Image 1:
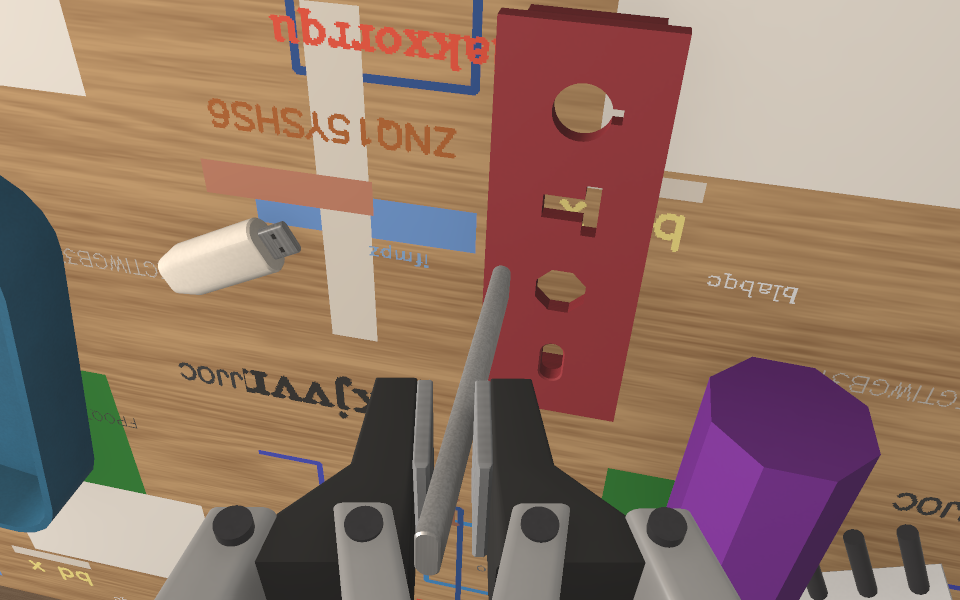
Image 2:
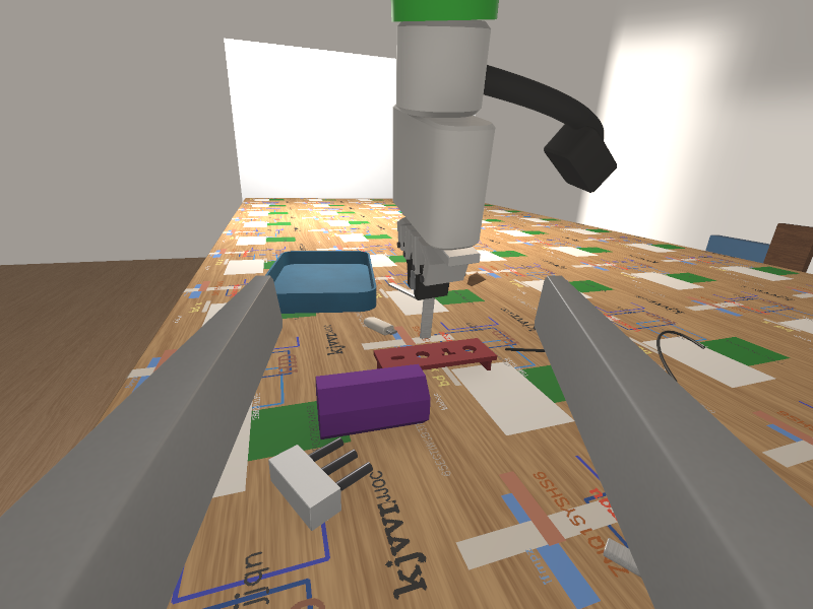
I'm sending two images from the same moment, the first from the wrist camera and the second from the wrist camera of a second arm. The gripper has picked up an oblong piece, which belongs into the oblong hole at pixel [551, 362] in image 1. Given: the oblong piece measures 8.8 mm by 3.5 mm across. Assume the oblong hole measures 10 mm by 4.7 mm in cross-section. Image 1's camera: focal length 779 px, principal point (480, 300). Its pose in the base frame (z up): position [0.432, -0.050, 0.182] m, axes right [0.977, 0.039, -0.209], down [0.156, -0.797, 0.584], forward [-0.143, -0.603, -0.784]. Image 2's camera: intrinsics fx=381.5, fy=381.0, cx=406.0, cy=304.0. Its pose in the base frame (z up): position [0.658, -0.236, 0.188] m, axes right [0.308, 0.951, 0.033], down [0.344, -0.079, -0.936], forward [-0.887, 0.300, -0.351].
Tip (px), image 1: (501, 284)
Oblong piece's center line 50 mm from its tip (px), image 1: (447, 480)
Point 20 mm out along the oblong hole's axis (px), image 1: (537, 428)
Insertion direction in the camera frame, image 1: [0.21, -0.58, 0.78]
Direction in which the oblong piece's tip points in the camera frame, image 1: [0.17, -0.57, 0.81]
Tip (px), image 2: (425, 337)
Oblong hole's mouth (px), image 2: (397, 357)
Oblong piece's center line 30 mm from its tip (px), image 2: (428, 301)
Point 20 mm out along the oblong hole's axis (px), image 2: (398, 332)
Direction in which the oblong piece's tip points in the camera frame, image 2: [-0.07, 0.92, 0.37]
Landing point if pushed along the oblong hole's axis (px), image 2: (424, 347)
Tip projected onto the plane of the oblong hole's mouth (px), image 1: (508, 260)
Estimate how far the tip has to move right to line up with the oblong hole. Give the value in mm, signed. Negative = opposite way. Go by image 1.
+14
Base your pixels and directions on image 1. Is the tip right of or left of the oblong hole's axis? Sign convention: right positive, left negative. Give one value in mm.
-14
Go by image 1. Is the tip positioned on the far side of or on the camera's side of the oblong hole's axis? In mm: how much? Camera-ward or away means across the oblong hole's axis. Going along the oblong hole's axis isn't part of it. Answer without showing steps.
Camera's side, 23 mm
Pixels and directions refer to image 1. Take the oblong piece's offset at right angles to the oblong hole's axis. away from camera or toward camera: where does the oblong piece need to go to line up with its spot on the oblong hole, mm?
away from camera, 23 mm
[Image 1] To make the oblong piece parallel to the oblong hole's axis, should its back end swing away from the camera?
Yes
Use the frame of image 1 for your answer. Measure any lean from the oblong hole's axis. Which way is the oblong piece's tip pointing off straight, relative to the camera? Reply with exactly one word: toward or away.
away
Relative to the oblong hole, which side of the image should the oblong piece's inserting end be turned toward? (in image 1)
Right
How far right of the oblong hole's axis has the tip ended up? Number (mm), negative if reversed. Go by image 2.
+20
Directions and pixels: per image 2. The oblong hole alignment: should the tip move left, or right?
Left
